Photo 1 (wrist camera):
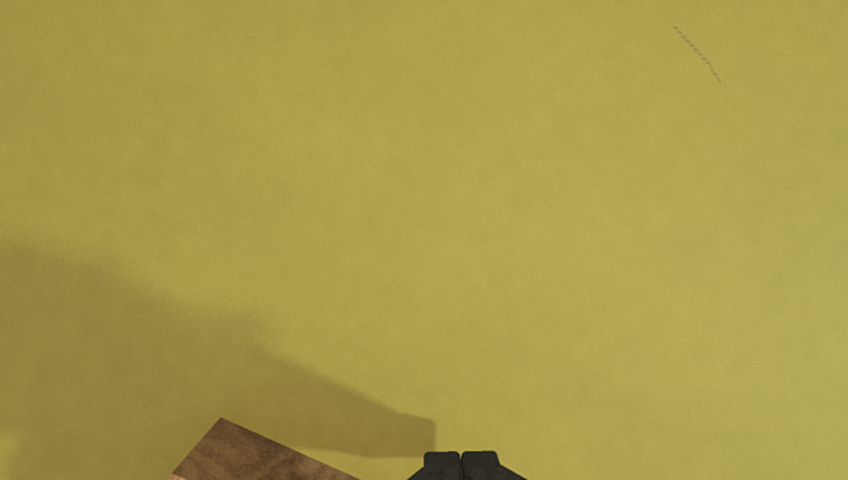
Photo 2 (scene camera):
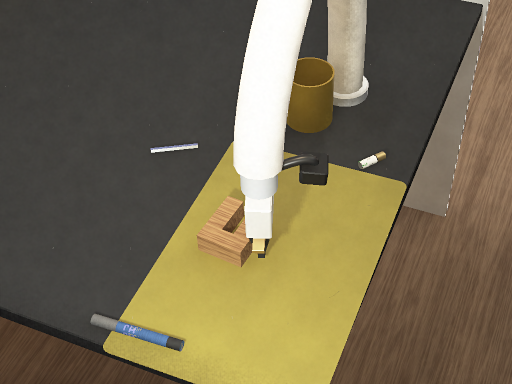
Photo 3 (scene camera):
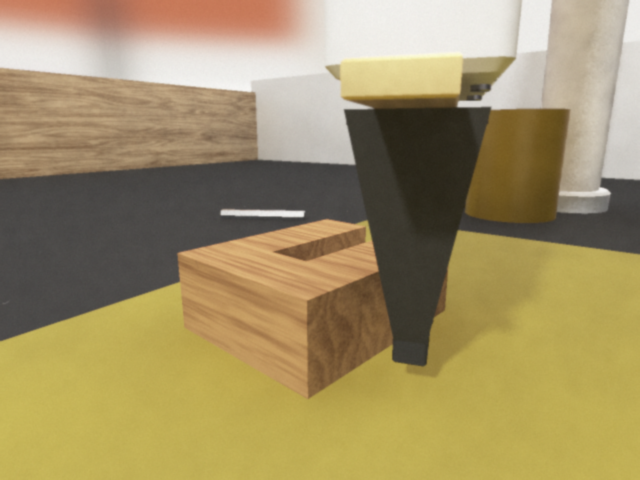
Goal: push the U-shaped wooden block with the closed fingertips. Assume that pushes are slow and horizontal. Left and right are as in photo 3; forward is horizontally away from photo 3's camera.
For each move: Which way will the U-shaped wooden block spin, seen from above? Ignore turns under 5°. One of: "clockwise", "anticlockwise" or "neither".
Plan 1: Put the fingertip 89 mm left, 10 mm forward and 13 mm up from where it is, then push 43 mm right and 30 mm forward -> neither
